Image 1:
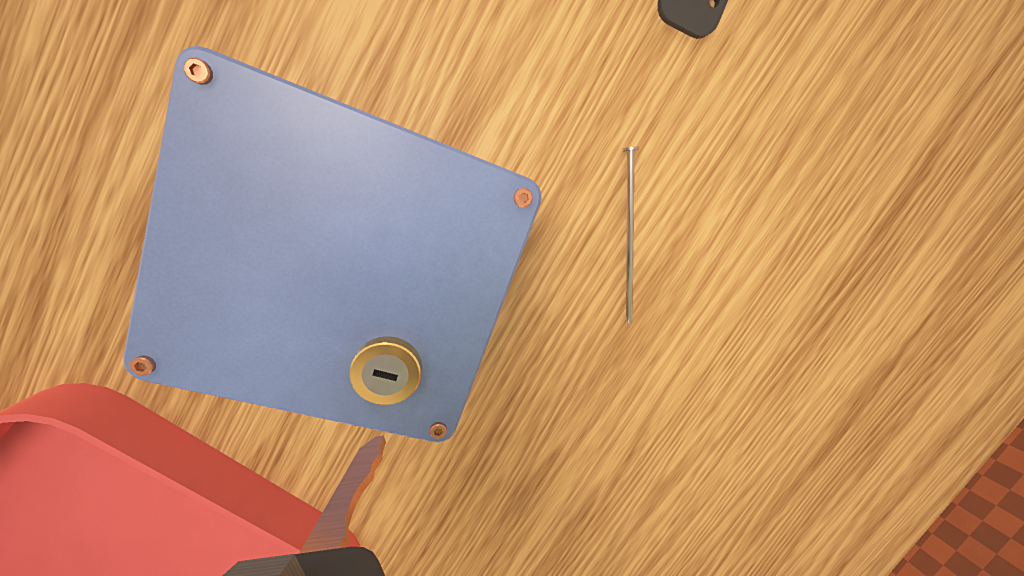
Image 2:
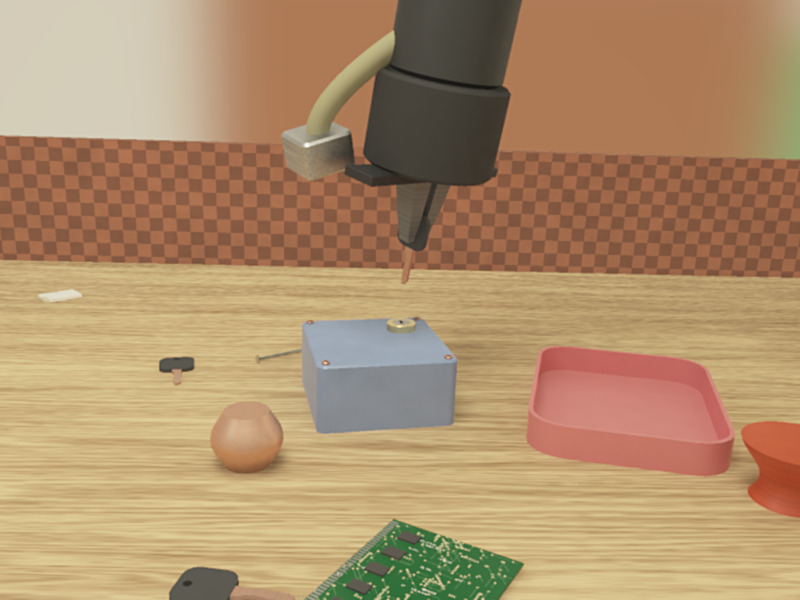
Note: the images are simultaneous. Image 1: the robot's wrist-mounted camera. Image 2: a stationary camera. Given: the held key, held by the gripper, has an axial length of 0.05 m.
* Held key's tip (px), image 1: (380, 439)
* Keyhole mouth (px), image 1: (385, 375)
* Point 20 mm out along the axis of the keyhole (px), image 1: (370, 417)
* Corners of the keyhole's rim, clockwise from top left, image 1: (374, 368), (398, 374), (396, 381), (372, 375)
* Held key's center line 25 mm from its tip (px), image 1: (321, 553)
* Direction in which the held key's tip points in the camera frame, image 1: [0.02, -0.30, 0.95]
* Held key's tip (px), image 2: (403, 283)
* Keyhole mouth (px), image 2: (401, 322)
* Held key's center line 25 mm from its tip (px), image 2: (410, 248)
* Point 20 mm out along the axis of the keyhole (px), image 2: (402, 293)
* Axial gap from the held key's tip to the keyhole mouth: 25.4 mm
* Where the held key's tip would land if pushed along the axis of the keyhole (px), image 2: (401, 320)
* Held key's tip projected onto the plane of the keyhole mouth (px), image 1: (396, 381)
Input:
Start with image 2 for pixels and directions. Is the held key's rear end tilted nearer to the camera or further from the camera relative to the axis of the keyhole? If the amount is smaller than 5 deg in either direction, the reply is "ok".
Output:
Nearer
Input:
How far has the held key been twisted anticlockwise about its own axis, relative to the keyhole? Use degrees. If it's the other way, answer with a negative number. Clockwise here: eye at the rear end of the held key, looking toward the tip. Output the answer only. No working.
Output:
32
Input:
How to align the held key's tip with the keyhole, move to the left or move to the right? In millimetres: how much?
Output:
Left, 0.3 mm
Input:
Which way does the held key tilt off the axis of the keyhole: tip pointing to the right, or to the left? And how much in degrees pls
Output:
Left, 8 deg
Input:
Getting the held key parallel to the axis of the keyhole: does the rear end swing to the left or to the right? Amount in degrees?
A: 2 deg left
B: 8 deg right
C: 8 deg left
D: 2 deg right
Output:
C
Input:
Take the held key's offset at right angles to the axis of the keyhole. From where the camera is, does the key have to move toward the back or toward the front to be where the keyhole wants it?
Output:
front
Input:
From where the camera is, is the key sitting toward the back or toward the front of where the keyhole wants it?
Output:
back
